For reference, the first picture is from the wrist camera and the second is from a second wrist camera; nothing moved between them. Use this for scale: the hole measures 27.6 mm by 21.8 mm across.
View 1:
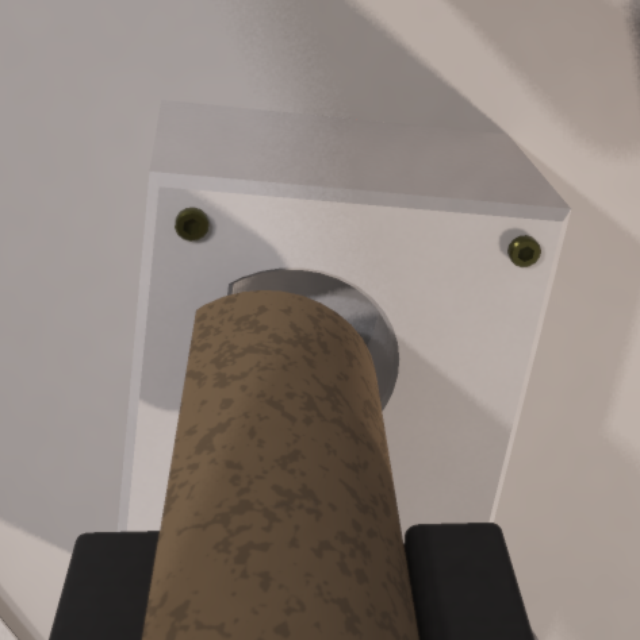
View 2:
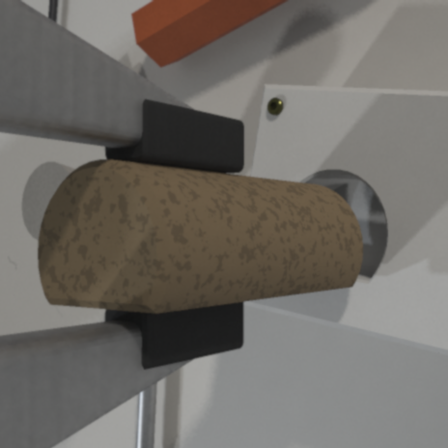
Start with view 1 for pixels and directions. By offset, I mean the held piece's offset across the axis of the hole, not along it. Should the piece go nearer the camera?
No
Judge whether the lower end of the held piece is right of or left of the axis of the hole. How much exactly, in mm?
2.9 mm left
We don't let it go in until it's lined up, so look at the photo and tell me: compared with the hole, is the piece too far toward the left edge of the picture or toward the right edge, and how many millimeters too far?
Toward the left edge, 2.9 mm
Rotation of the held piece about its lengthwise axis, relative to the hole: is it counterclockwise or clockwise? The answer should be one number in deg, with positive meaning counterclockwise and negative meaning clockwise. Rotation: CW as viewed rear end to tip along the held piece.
+8.0
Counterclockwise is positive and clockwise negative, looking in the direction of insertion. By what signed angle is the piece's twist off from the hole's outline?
+8.0°
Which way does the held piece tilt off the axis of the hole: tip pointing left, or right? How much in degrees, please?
3.8 degrees right
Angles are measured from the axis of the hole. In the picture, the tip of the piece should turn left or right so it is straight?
left
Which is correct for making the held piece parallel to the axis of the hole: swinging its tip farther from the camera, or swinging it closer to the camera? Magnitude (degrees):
0.5 degrees closer
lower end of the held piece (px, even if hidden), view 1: (264, 383)
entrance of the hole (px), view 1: (286, 369)
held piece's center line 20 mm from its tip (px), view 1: (261, 500)
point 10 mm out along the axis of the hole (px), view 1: (293, 418)
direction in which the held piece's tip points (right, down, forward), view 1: [-0.03, -0.33, 0.94]
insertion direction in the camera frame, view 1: [-0.10, -0.33, 0.94]
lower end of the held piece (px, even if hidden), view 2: (310, 248)
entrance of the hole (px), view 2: (328, 235)
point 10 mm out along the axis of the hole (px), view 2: (302, 231)
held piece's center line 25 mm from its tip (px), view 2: (232, 250)
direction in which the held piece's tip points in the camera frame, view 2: [0.49, 0.00, 0.87]
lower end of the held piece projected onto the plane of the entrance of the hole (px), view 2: (322, 249)
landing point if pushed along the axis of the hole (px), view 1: (262, 360)
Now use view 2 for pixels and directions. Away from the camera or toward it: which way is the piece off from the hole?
away
